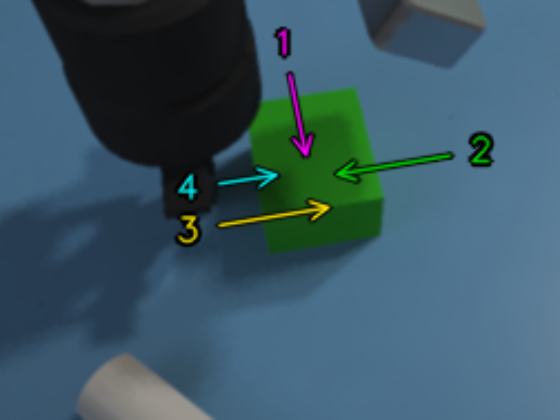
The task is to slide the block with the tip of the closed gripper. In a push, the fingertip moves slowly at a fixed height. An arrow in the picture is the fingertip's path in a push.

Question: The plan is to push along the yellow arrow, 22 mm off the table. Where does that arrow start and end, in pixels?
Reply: From (219, 225) to (328, 207)

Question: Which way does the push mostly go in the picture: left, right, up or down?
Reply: right

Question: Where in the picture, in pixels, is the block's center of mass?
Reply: (313, 169)

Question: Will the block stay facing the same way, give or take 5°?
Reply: No
